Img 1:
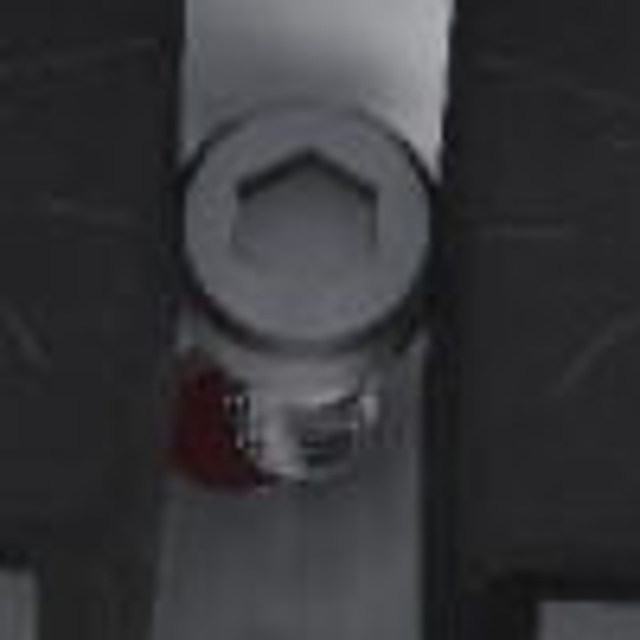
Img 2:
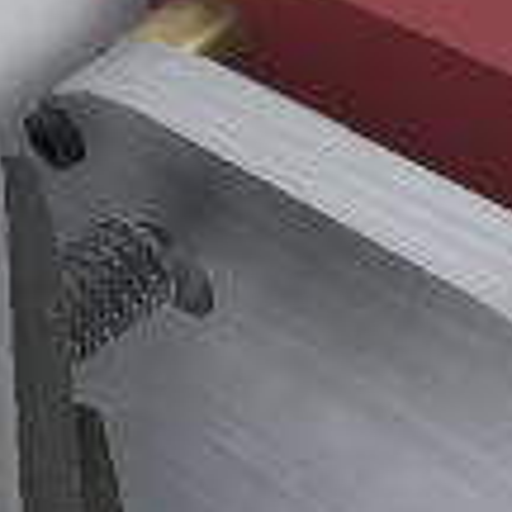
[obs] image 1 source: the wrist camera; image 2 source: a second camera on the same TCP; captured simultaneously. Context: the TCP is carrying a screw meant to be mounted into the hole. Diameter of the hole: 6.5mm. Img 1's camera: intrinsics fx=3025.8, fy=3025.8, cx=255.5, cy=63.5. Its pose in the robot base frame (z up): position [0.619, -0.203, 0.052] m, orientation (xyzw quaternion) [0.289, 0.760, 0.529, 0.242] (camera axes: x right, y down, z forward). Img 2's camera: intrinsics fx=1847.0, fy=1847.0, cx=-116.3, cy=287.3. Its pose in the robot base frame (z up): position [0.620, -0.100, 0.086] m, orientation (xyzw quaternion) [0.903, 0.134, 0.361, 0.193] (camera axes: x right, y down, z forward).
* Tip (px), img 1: (300,409)
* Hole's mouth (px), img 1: (232,412)
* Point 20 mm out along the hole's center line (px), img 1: (225,286)
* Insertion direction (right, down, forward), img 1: [0.00, 0.32, 0.95]
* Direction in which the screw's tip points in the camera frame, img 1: [0.01, 0.39, 0.92]
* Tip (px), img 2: (142,255)
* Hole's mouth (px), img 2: (172,270)
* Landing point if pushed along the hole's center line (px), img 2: (166,236)
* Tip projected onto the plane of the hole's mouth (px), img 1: (300,419)
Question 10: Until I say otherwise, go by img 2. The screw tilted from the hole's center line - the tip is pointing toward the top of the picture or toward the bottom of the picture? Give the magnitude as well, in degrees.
3° down
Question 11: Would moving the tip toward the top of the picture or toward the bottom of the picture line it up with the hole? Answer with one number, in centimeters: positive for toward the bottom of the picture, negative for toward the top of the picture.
0.17
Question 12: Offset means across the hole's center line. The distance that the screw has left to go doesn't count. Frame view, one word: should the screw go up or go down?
down
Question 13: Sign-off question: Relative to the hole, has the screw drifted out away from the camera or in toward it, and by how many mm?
In toward the camera, 2.2 mm
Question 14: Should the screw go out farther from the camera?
Yes
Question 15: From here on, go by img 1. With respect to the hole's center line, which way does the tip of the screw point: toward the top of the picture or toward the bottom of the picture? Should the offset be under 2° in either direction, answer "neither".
Down
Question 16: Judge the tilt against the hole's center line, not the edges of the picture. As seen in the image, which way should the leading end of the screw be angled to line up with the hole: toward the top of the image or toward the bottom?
top
